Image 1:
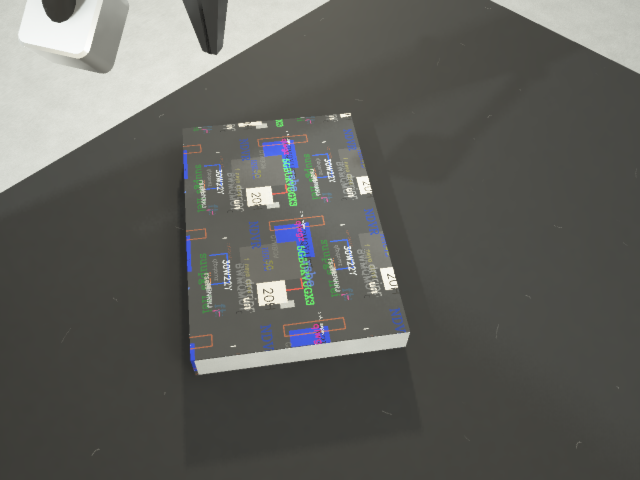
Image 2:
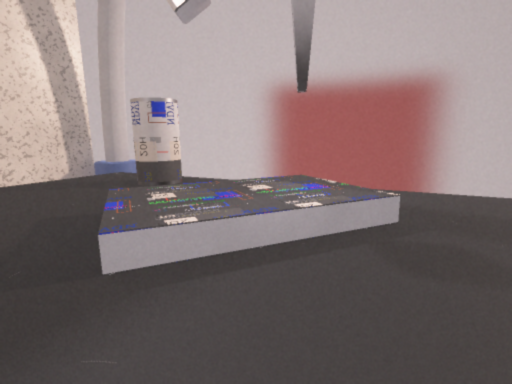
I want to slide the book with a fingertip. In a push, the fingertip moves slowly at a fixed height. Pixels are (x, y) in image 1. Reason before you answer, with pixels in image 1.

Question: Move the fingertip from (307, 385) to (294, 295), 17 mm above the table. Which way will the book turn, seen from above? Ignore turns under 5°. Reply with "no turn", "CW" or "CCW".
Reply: Center of mass: (283, 227)
The line of the push goes through the center of mass.
That leaves almost no lever to turn it.
Answer: no turn
